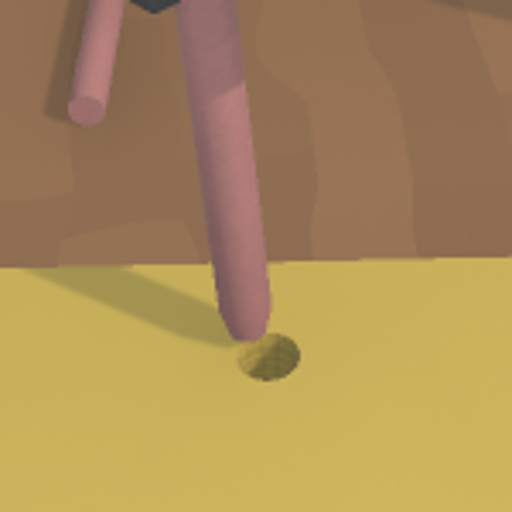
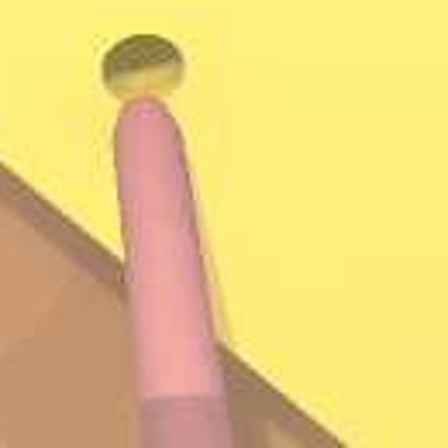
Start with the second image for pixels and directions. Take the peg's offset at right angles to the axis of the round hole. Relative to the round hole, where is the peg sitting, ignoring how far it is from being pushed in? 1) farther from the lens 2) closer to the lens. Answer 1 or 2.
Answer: 1
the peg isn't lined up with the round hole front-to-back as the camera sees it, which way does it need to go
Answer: forward, toward the camera
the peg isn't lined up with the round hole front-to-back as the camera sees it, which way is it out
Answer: back, away from the camera
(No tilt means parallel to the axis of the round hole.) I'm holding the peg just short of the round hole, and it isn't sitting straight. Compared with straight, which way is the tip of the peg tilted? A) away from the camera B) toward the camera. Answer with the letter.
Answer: B
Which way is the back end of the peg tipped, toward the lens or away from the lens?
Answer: Away from the lens
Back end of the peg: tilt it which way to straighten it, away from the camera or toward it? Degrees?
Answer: Toward the camera, 6.4°
